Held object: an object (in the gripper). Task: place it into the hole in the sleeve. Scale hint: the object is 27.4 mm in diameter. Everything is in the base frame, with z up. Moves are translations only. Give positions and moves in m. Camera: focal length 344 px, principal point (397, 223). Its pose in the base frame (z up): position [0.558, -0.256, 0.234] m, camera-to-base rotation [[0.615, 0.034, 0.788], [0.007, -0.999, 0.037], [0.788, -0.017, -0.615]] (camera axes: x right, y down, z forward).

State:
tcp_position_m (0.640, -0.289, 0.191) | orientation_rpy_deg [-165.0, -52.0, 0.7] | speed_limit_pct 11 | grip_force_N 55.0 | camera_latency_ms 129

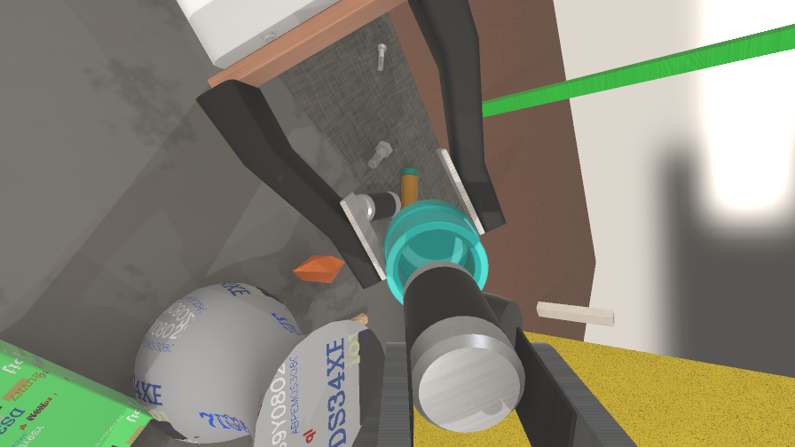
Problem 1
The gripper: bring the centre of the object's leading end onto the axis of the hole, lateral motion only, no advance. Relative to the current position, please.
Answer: (-0.001, 0.004, 0.001)
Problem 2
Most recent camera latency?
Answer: 129 ms
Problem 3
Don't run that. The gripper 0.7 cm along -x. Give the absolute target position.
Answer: (0.633, -0.289, 0.191)
